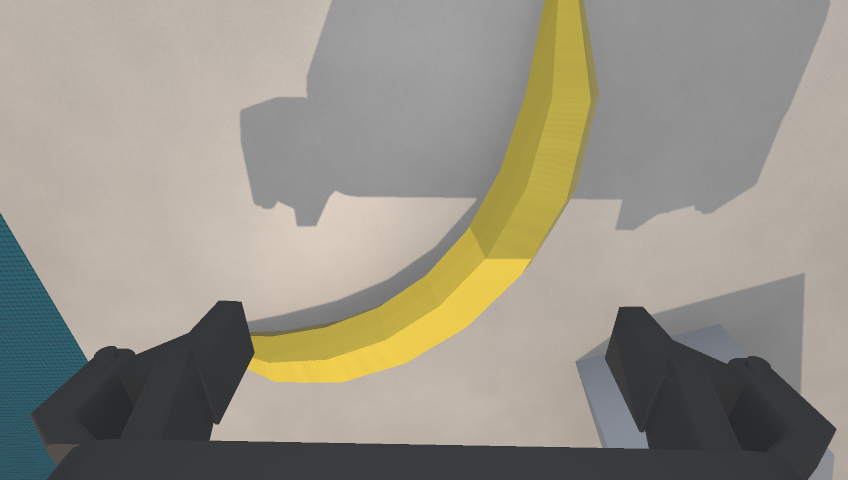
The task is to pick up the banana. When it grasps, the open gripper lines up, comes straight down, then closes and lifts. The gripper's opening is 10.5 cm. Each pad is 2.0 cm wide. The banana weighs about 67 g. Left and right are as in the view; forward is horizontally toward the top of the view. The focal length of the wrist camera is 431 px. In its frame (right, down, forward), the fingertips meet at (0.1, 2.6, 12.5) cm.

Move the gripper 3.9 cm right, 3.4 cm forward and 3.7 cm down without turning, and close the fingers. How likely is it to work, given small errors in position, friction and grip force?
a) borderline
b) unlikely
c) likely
c

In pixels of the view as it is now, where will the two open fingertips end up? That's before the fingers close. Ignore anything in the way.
(387, 172) and (713, 176)

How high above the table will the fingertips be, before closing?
0.7 cm
